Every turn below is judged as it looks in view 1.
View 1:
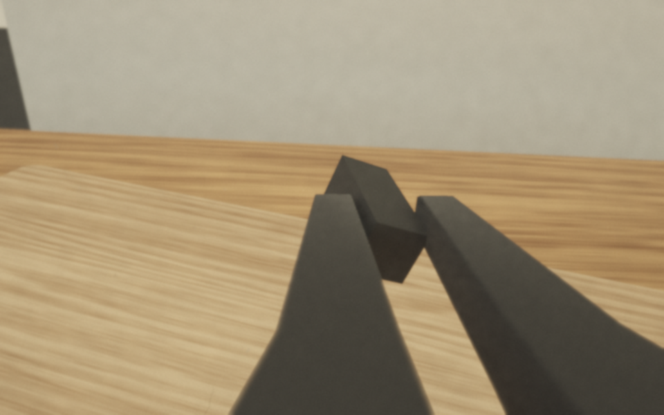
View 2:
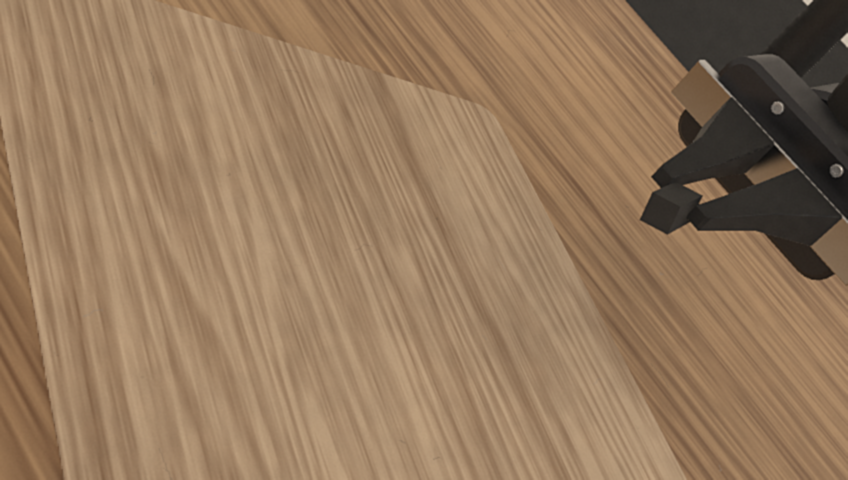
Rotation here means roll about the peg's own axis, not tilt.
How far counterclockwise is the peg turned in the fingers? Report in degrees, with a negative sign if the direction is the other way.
-20.1
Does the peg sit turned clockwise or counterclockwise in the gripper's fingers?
clockwise
